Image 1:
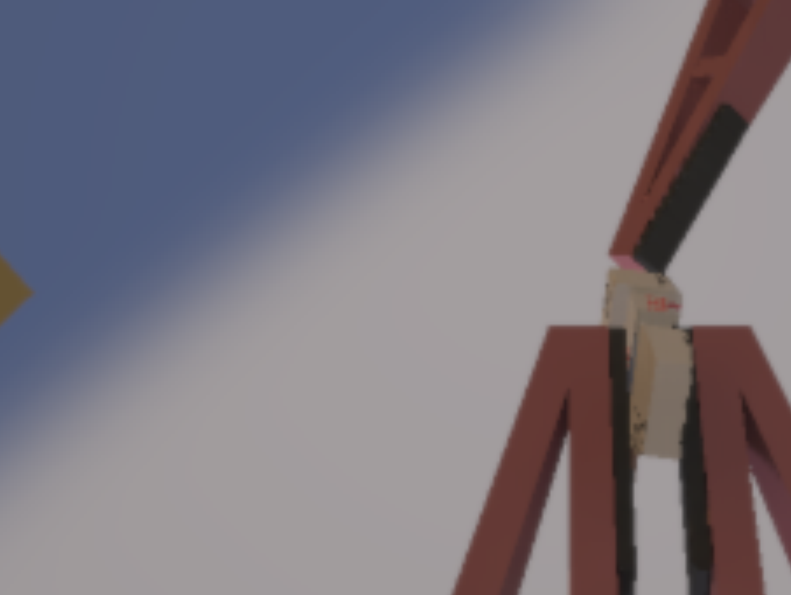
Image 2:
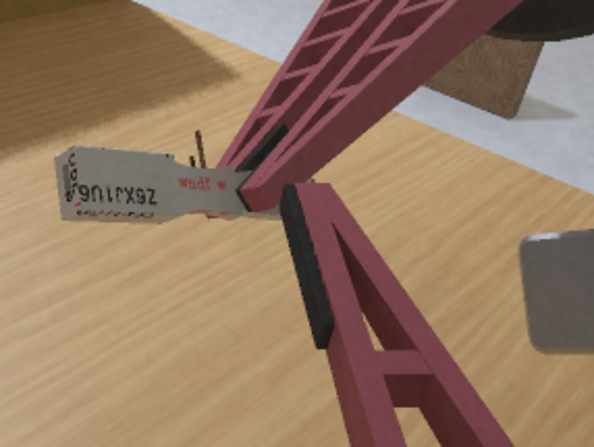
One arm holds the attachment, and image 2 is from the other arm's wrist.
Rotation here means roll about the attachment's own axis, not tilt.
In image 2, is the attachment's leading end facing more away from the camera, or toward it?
toward
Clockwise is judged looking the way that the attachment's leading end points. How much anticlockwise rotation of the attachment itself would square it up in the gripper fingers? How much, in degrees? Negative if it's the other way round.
8
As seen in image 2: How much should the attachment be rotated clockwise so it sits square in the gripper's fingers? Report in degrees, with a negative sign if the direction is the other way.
8
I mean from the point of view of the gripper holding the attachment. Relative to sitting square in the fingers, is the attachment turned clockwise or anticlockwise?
clockwise
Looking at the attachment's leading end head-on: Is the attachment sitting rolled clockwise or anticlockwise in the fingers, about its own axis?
anticlockwise
